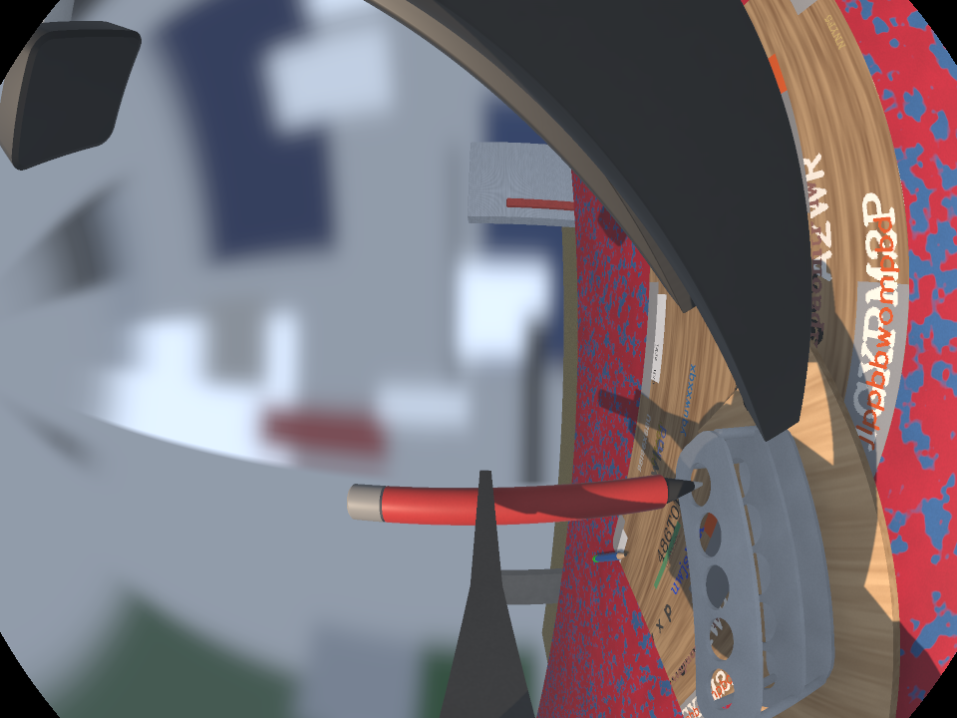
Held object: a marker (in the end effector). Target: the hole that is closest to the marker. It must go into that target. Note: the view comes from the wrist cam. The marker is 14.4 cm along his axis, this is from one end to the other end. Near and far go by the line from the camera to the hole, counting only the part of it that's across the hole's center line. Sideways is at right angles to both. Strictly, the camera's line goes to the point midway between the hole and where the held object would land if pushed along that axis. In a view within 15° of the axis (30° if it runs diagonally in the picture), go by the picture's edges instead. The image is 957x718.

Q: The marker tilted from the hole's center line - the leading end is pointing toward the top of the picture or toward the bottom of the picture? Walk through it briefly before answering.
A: Leading end at [702, 484]
50 mm back along its center line: [595, 499]
If it were straight, that would be at [595, 494]
The difference has a component of 5.2 px toward the bottom of the picture
At about 2.54 px/mm, that's 5.2 / 2.54 = 2.0 mm
Its rear end leans asin(2.0 / 50) = 2° that way, so its leading end points toward the top of the picture
Answer: Up

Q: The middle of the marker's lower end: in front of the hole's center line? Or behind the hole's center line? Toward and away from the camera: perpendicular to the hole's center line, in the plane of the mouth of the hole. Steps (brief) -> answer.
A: Leading end at [702, 484], hole at [698, 485]
Gap along the axis ≈ 0.2 mm
Pushed straight in, it lands at [702, 483]
Its miss has a component of 4.3 px toward the viewer
Scale that way ≈ 1.24 px/mm
Offset = 4.3 / 1.24 = 3.5 mm
Answer: In front

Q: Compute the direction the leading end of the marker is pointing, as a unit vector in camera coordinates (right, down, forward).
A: [1.00, -0.02, 0.00]
